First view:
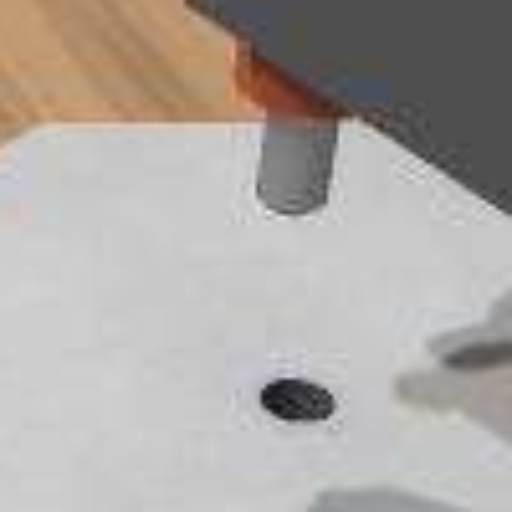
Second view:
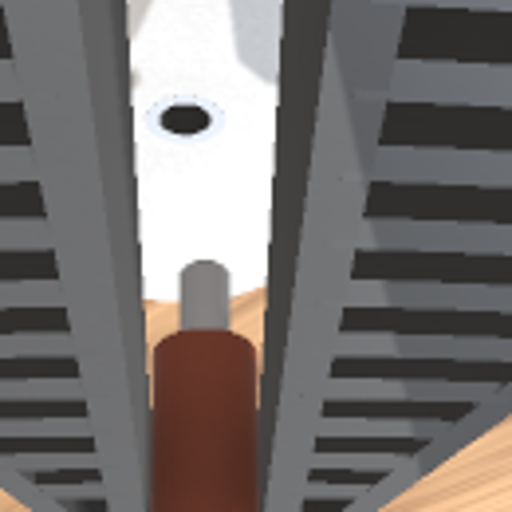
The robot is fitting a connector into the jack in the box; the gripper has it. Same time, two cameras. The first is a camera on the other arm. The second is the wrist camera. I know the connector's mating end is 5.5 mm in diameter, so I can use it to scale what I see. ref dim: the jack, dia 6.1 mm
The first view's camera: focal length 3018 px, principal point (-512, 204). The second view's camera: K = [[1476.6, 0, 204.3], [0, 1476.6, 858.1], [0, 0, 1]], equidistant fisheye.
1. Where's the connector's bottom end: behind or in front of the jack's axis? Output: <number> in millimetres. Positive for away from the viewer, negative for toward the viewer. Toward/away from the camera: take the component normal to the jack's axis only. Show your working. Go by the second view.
The second view: tip at (204, 268), jack at (185, 119)
The first view: tip at (290, 202), jack at (297, 401)
Let g be the gap along the axis, d the offset away from the second view's camera, and s the offset to the right in the second view
s ≈ 2.3 mm
In the second view it looks 16.7 mm out along the axis: 0.78 g + 0.62 d - 0.01 s = 16.7
In the first view it looks -2.8 mm across the axis (right is positive): -0.93 d - 0.36 s = -2.8
Solving: g = 19.8 mm, d = 2.1 mm
Answer: 2.1
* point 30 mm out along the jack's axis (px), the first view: (346, 85)
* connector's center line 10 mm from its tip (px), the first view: (306, 92)
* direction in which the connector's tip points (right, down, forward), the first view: [0.02, 0.83, 0.55]
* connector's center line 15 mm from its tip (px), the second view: (204, 386)
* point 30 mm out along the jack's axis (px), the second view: (183, 338)
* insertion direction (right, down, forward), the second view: [0.00, -0.99, 0.17]
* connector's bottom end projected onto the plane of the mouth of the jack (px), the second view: (204, 130)
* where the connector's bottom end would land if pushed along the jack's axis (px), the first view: (260, 405)
